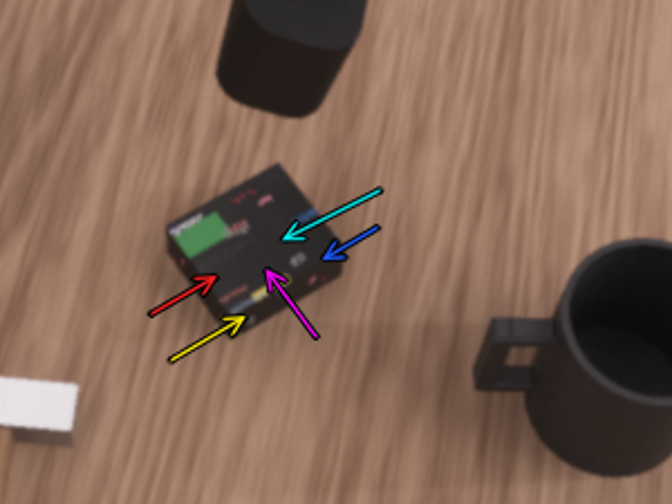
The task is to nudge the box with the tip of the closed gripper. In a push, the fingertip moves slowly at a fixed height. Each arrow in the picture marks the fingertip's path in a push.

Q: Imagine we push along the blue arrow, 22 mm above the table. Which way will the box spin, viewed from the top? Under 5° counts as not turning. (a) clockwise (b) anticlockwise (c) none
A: a
